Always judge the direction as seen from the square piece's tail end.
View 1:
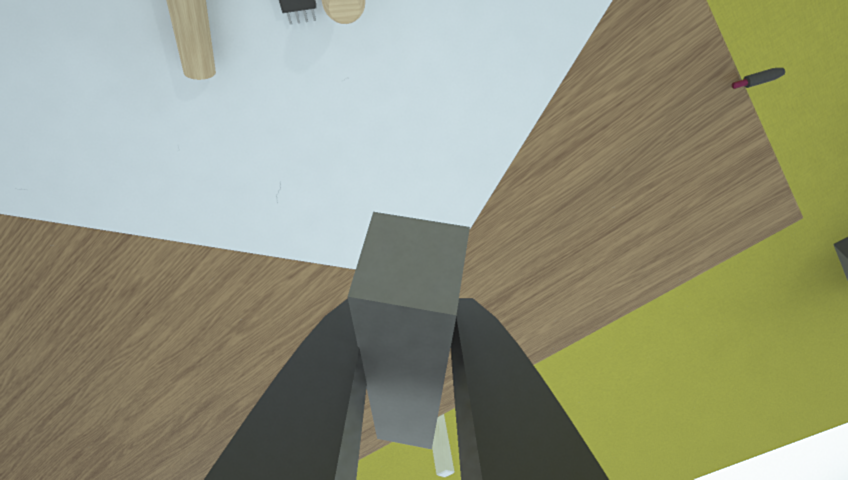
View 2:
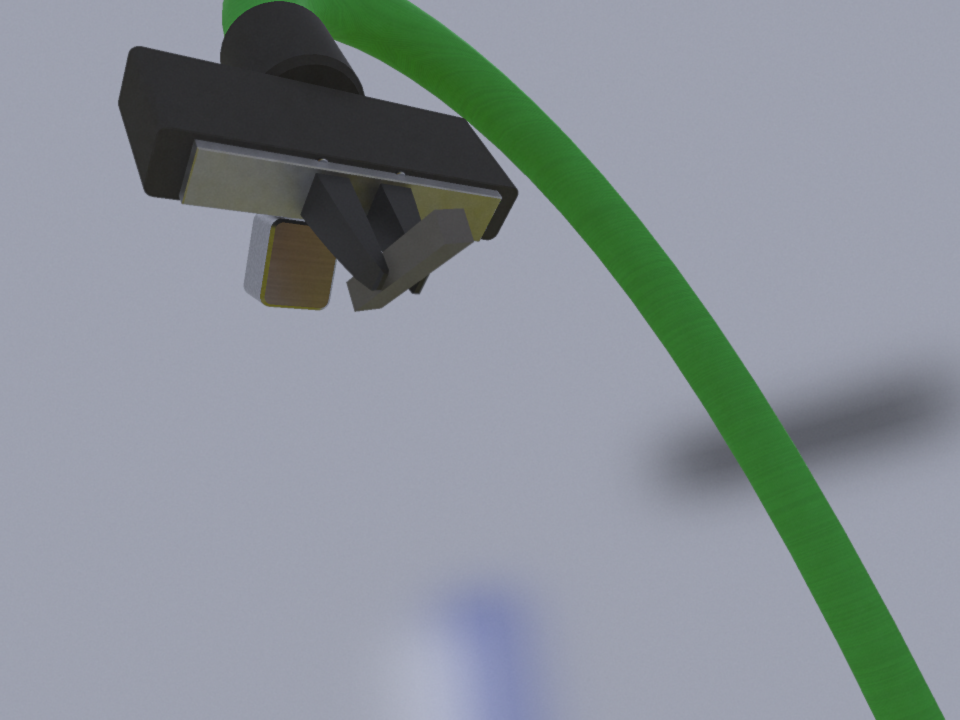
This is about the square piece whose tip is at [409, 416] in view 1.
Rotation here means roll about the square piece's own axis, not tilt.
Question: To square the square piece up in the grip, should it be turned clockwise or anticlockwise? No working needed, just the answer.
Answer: Anticlockwise

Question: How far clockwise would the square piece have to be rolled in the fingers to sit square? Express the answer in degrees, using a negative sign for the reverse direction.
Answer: -10
